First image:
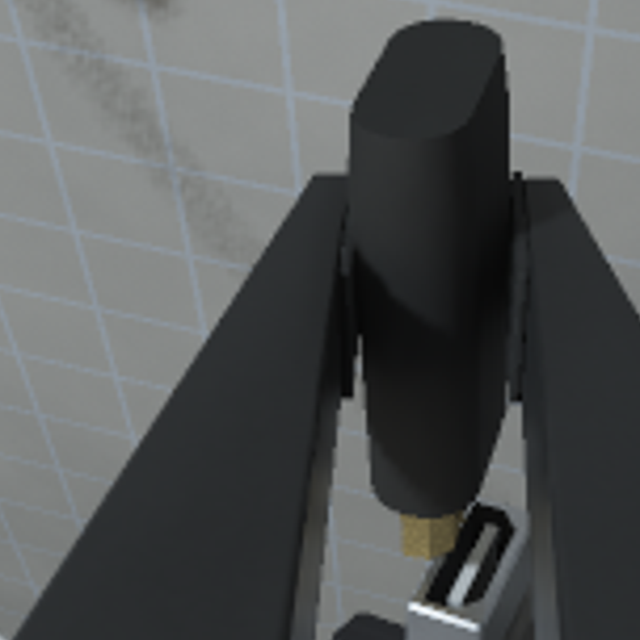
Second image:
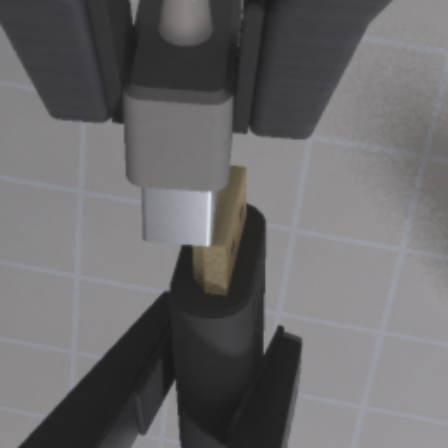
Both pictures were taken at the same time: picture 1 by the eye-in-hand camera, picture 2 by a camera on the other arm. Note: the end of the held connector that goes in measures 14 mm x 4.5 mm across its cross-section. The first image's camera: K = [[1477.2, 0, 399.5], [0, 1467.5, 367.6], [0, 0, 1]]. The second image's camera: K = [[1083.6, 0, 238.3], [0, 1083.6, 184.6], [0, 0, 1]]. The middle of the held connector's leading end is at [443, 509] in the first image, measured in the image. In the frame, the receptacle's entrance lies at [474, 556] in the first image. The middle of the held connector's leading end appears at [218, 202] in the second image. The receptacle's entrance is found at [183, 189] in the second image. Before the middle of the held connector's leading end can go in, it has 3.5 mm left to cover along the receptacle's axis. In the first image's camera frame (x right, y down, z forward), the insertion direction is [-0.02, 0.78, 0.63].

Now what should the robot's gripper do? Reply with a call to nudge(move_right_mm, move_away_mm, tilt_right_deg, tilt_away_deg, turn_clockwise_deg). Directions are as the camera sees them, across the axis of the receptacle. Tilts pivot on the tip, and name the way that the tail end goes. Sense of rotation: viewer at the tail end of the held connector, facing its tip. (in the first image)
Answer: nudge(3.4, -2.7, 4, 2, 7)
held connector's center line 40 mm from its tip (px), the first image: [432, 172]
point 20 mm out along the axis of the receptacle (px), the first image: [486, 404]
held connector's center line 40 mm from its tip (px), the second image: [222, 397]
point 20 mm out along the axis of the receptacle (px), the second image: [183, 293]
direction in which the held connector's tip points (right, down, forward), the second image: [0.00, -0.72, -0.69]
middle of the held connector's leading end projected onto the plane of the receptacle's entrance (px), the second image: [219, 182]
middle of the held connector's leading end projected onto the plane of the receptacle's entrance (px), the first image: [442, 534]

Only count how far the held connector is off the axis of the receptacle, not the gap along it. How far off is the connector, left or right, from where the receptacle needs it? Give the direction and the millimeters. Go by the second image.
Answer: 4 mm right
